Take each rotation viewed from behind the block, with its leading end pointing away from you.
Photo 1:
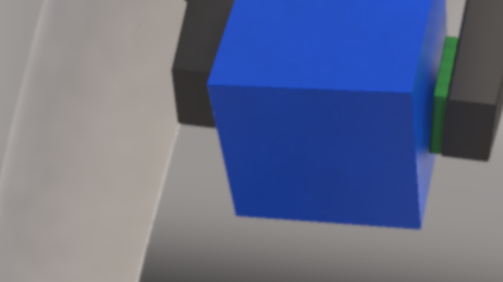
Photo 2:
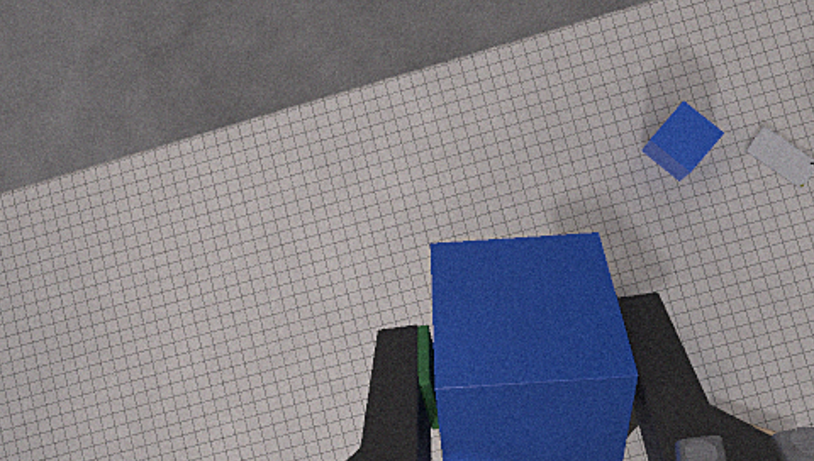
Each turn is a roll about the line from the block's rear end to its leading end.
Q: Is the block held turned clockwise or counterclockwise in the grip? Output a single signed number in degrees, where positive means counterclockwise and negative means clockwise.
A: -6
